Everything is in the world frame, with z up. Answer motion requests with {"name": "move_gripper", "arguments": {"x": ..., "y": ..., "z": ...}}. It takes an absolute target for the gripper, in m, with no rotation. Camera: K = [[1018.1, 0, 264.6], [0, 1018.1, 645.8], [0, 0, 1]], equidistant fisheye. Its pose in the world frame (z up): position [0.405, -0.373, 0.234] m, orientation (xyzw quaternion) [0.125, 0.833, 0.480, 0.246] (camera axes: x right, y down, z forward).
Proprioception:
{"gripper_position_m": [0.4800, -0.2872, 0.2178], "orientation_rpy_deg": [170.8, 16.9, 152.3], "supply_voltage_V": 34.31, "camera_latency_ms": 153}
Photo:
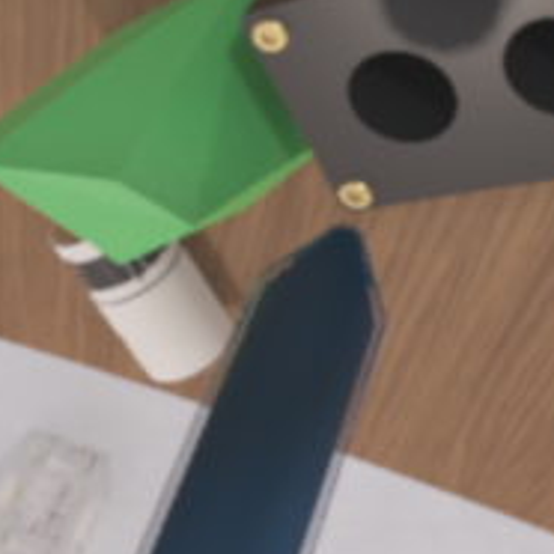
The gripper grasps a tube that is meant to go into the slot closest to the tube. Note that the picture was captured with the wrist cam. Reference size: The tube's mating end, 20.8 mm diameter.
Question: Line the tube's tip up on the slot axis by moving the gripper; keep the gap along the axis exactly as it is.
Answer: {"name": "move_gripper", "arguments": {"x": 0.4801, "y": -0.2871, "z": 0.2178}}

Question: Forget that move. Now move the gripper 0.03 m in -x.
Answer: {"name": "move_gripper", "arguments": {"x": 0.4500, "y": -0.2872, "z": 0.2178}}
